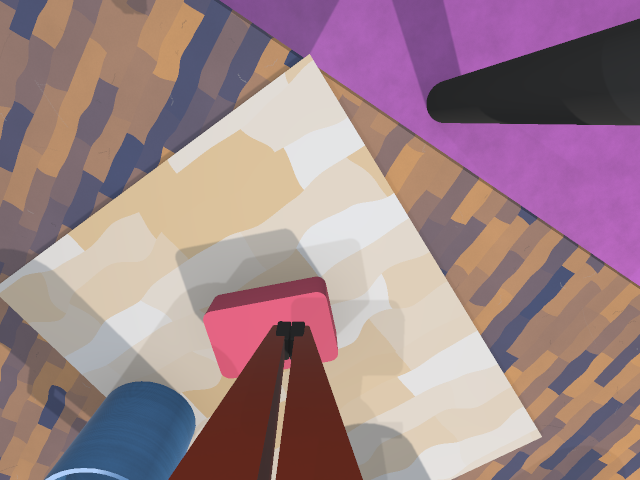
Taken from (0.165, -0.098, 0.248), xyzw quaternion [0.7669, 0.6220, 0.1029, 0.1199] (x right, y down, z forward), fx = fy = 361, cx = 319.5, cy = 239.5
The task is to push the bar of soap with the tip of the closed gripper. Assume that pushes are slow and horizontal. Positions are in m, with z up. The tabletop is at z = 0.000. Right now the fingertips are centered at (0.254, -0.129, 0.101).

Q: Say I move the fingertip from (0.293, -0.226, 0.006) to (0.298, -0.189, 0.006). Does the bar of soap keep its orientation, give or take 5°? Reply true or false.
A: true
